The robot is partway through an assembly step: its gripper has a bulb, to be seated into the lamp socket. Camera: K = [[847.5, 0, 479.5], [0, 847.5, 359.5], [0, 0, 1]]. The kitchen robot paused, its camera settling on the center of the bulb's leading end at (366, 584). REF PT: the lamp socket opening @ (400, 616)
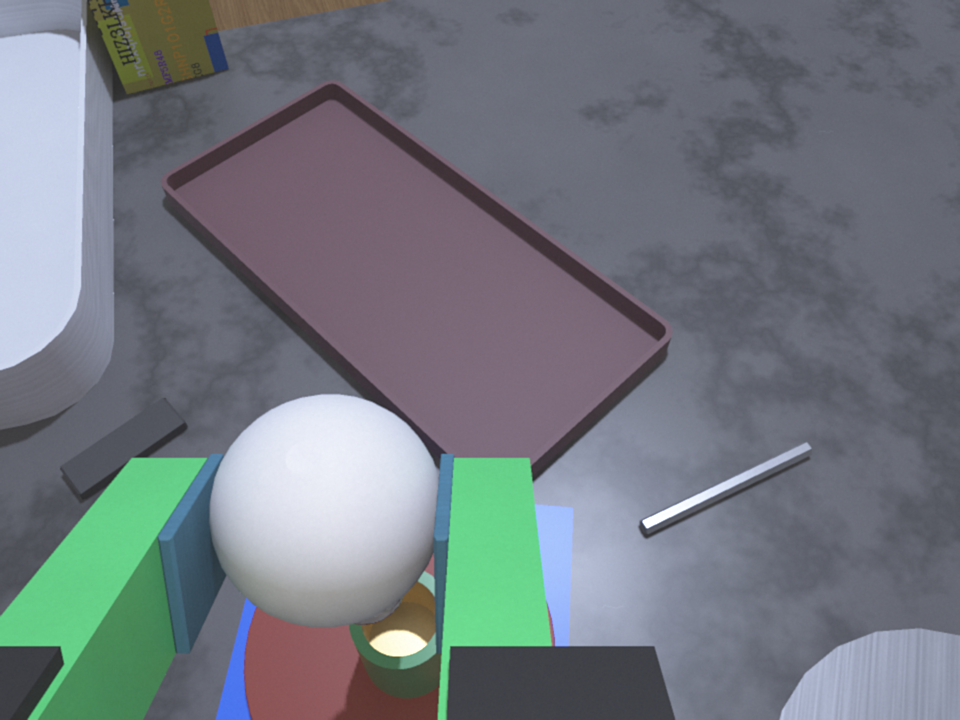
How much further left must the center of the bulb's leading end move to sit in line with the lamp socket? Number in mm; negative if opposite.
-4.8
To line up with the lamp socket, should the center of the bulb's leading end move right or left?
Right
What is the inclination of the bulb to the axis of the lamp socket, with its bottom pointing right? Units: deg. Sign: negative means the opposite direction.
+3
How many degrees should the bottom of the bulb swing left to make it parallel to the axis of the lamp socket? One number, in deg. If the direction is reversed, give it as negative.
+3
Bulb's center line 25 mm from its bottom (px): (344, 539)
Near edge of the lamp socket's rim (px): (411, 653)
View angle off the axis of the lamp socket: 18 deg
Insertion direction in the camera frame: [0.00, 0.56, 0.83]
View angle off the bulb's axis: 21 deg
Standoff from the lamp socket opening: 20.8 mm
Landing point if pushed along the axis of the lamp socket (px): (377, 616)
